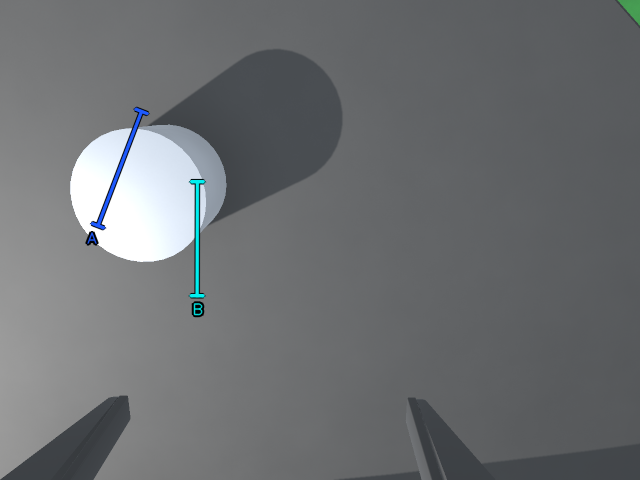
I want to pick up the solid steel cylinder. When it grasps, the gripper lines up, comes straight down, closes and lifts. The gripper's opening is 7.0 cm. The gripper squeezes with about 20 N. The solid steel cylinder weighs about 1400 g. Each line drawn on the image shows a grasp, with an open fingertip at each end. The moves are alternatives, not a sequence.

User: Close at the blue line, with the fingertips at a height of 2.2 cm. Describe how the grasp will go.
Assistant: It slips out of the fingers as they lift.

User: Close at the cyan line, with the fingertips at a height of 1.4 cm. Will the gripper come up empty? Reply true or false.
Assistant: true

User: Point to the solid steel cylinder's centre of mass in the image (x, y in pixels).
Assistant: (156, 189)
